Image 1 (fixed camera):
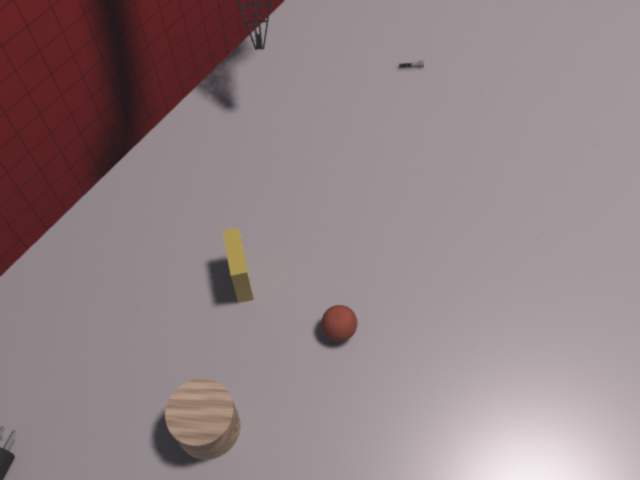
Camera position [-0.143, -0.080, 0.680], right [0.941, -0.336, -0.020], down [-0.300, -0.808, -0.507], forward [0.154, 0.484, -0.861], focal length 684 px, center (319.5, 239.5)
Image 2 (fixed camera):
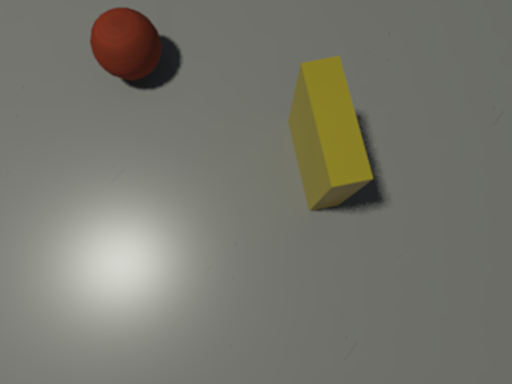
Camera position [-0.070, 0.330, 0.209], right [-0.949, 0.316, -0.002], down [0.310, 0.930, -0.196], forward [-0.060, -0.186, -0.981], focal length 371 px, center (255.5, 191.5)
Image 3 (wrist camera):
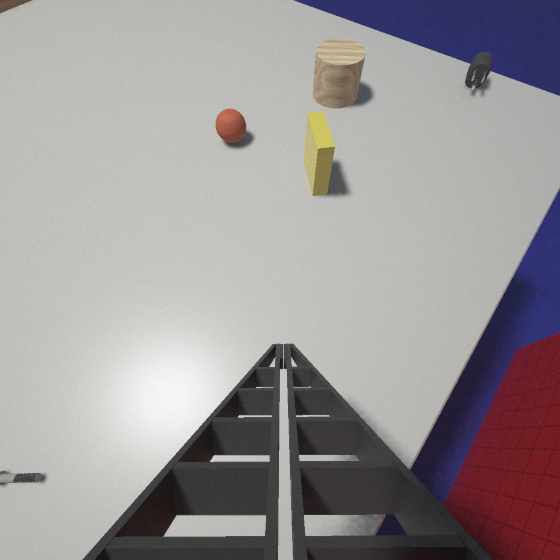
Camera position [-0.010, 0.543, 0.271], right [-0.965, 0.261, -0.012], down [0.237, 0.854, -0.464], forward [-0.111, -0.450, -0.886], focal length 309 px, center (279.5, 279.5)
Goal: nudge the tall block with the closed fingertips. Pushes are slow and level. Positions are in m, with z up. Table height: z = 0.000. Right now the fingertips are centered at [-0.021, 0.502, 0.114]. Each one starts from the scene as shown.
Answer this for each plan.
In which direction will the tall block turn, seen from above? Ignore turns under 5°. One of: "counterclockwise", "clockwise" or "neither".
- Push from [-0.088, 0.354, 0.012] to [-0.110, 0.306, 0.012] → neither
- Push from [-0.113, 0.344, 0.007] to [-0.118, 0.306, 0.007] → neither
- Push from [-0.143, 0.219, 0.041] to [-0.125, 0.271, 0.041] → neither
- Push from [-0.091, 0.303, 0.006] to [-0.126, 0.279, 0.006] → counterclockwise
